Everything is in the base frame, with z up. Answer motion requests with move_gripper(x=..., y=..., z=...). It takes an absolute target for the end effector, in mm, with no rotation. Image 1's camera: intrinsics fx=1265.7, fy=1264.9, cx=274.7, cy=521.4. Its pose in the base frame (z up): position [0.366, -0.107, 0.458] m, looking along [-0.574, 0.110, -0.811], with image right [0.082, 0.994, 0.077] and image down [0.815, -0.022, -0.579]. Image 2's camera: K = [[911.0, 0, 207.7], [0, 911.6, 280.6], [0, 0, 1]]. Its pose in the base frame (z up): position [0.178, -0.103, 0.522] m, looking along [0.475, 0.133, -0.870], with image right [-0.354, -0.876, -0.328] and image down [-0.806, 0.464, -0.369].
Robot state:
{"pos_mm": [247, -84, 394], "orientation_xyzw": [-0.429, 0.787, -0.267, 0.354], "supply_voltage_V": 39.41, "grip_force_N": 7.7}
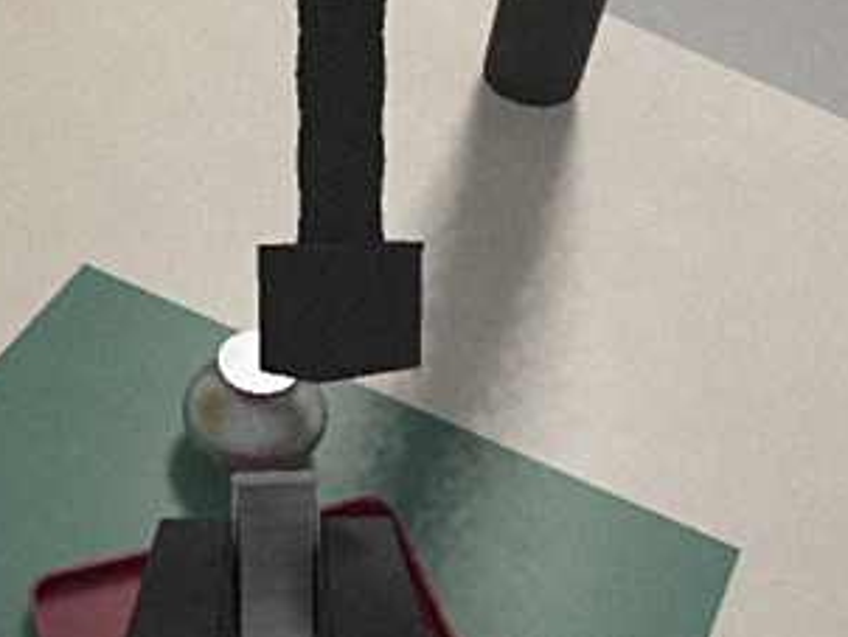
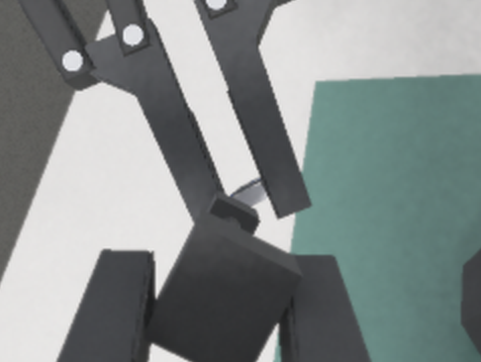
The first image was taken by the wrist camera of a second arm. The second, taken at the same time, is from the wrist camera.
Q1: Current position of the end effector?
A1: [247, -84, 394]
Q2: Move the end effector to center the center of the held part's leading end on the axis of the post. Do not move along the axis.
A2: move_gripper(x=250, y=-91, z=396)
